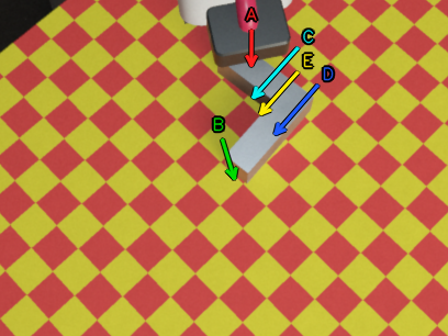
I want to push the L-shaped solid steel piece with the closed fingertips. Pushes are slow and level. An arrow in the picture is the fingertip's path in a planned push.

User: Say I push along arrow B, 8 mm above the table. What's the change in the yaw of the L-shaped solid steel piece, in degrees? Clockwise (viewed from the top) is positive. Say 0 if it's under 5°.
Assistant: -14
